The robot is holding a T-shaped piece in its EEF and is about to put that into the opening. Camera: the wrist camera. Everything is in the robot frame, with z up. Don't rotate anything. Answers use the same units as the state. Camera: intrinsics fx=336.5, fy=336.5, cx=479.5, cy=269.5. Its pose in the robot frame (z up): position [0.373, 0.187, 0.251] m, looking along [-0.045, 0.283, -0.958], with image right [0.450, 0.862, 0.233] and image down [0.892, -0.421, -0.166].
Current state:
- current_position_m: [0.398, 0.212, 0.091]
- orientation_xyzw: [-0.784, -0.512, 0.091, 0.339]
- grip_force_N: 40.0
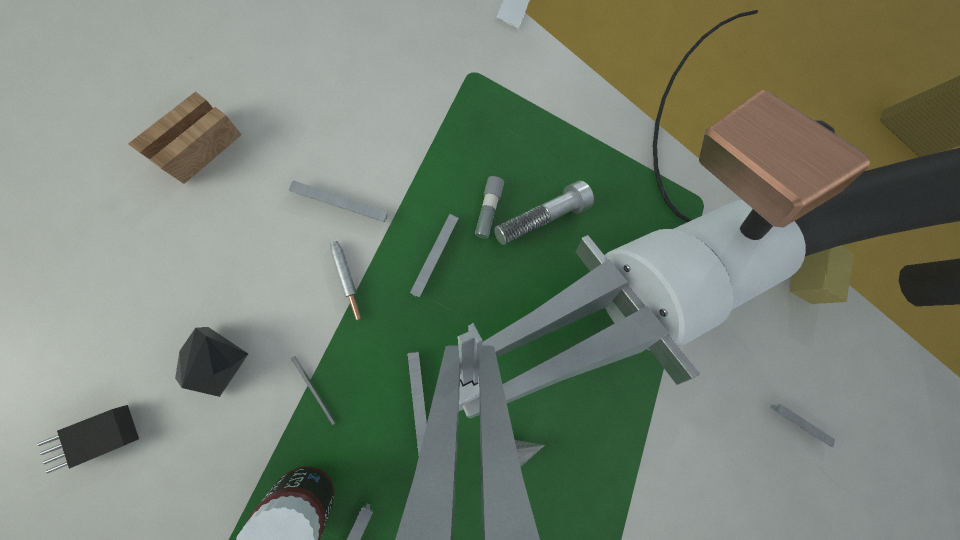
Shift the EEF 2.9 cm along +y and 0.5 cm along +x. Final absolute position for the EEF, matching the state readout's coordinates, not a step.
[0.403, 0.241, 0.091]
